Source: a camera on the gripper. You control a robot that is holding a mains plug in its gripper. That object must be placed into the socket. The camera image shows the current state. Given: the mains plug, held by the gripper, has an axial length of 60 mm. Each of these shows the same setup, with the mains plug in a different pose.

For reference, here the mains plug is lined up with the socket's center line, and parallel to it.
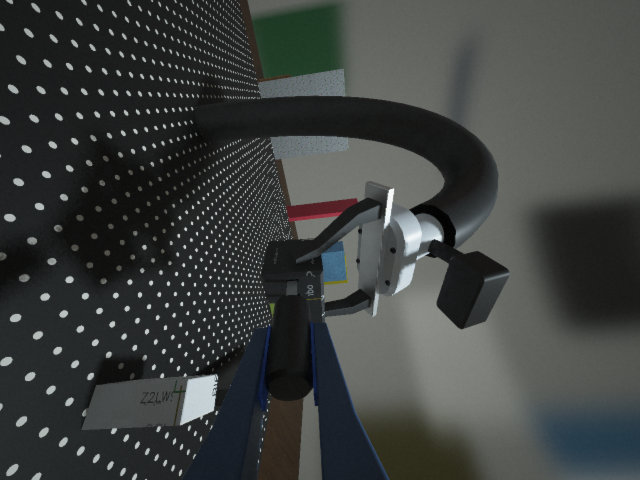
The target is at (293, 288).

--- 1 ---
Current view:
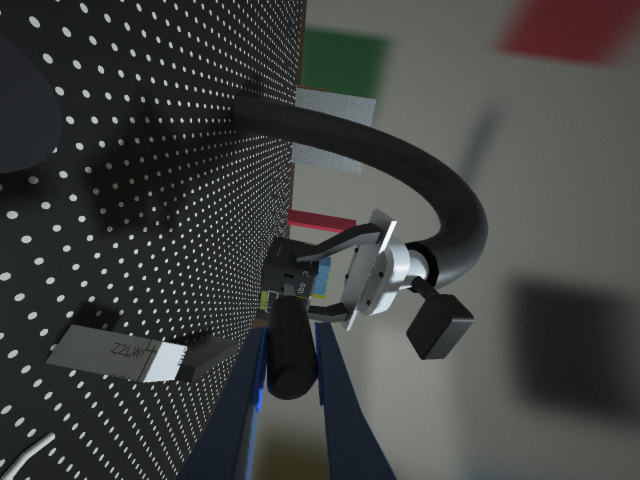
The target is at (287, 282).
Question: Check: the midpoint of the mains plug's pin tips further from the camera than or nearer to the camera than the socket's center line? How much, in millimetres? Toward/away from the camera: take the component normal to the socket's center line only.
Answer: 4 mm nearer
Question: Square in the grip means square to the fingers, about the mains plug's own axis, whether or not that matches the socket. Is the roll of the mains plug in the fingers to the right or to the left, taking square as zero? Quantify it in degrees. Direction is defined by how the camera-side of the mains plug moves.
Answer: 30 degrees right
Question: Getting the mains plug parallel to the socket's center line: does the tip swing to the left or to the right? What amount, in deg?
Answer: 12 degrees right
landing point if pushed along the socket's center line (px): (288, 278)

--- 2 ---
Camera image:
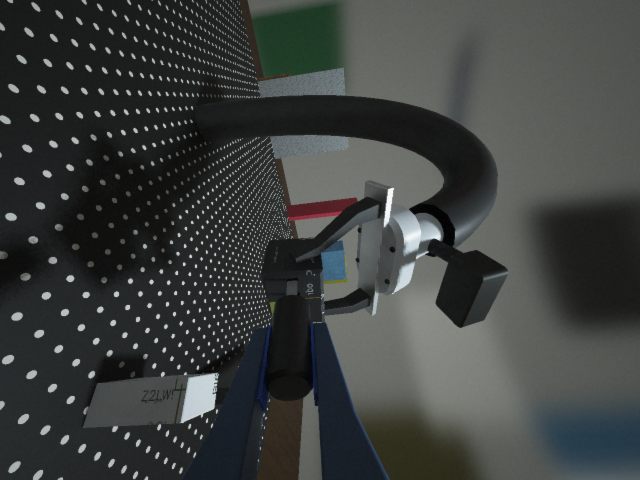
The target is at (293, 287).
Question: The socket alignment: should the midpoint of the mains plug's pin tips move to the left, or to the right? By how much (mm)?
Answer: 0 mm
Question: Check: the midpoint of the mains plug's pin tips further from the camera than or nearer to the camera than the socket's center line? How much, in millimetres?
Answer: 0 mm
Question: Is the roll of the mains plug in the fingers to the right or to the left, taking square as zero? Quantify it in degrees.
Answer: 0 degrees
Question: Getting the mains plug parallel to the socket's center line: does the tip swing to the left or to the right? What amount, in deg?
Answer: 0 degrees
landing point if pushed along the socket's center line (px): (293, 287)

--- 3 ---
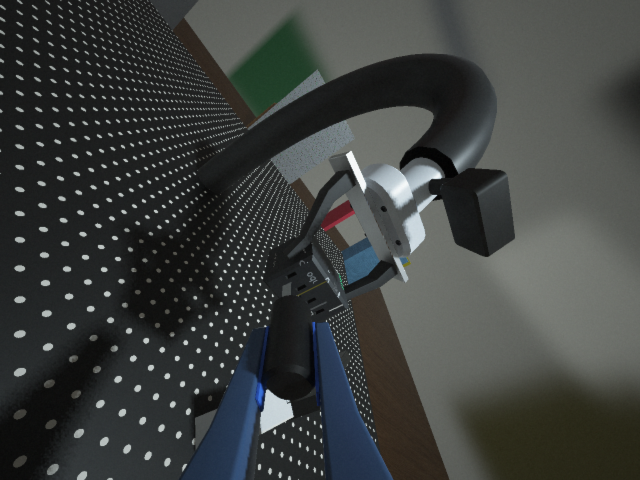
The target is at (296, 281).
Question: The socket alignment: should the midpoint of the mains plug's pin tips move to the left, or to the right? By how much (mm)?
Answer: 2 mm right
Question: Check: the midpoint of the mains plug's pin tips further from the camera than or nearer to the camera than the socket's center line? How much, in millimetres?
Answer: 1 mm further
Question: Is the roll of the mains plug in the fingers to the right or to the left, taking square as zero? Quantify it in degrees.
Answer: 25 degrees left
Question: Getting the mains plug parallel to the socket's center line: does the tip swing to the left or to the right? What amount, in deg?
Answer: 0 degrees
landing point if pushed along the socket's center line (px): (292, 283)

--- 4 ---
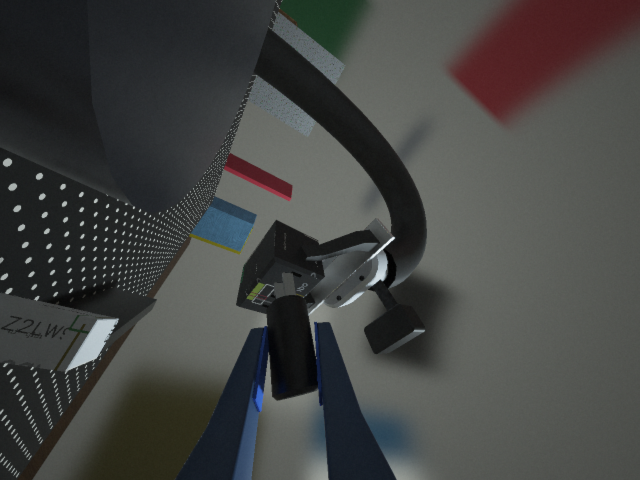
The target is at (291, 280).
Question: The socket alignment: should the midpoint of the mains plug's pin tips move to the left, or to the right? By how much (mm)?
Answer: 5 mm right
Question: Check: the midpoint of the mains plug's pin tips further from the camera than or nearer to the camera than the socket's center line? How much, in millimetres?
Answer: 11 mm nearer
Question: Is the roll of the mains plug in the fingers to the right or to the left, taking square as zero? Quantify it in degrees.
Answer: 32 degrees right
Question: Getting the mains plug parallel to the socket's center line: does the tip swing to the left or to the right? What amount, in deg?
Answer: 6 degrees right
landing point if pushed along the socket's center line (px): (282, 269)

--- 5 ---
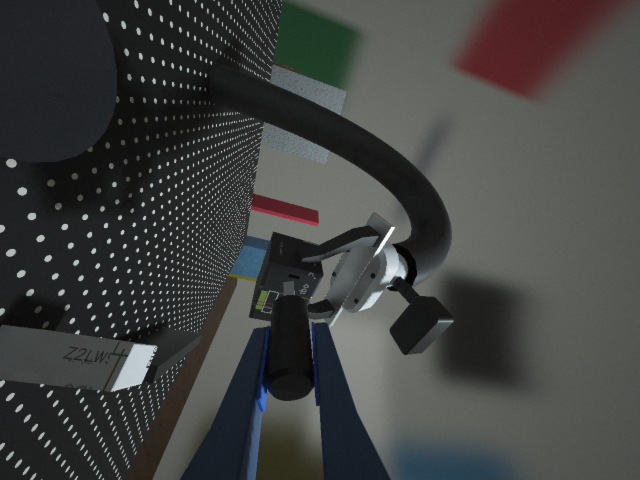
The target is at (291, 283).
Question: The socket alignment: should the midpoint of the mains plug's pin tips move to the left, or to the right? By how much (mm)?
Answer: 1 mm right
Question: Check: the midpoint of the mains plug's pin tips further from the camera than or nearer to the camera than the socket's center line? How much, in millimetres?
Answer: 3 mm nearer
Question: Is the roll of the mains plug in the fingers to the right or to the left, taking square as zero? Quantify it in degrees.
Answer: 0 degrees
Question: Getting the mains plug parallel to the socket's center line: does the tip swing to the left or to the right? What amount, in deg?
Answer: 1 degree right
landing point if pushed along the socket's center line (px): (290, 279)

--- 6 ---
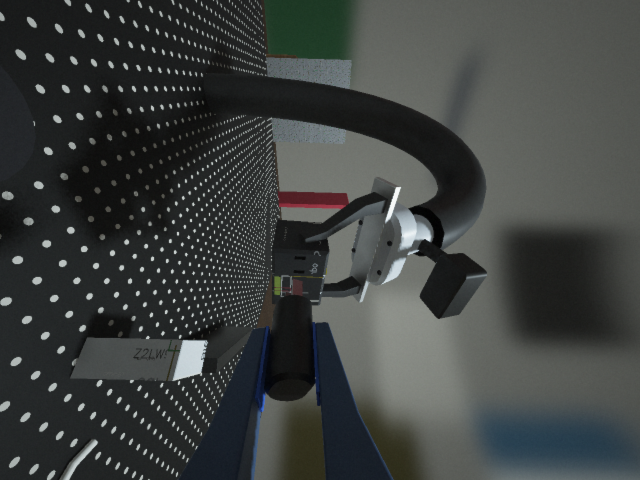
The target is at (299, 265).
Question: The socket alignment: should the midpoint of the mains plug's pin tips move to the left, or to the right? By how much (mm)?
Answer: 4 mm right
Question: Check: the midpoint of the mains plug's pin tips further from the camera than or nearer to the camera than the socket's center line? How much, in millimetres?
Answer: 3 mm further
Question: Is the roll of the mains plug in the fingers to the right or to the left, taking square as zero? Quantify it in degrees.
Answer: 27 degrees right
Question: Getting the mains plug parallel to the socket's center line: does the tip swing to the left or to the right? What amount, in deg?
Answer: 0 degrees
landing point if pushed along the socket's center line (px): (294, 268)

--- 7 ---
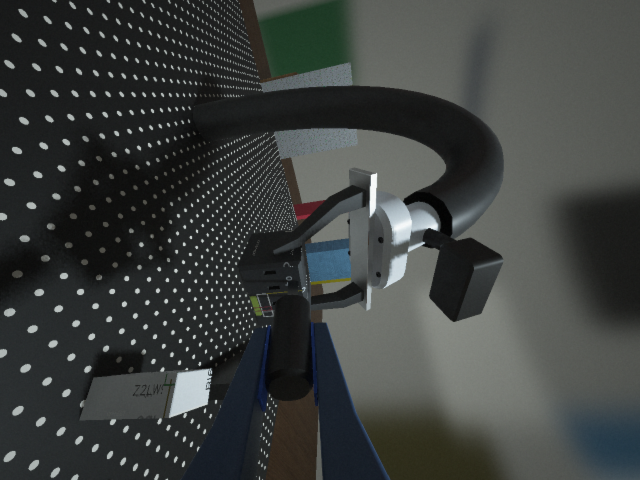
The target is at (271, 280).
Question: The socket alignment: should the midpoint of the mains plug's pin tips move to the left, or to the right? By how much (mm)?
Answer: 14 mm left
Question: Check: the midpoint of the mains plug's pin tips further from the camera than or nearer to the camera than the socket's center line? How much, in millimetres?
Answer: 5 mm further
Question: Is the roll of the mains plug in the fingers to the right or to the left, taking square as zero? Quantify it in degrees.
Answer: 5 degrees right
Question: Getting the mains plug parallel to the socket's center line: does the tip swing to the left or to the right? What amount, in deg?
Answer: 2 degrees right
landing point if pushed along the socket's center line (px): (293, 288)
